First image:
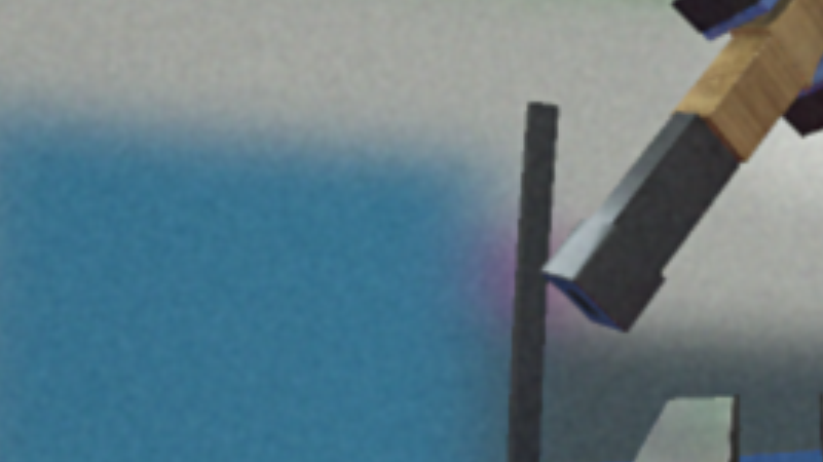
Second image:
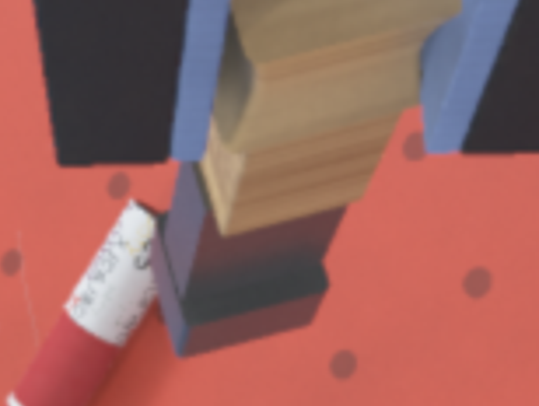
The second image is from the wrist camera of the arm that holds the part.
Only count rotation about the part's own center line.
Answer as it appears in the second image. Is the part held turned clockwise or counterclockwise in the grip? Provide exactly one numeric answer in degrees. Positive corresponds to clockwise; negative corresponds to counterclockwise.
-13
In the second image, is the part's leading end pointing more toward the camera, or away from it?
Away
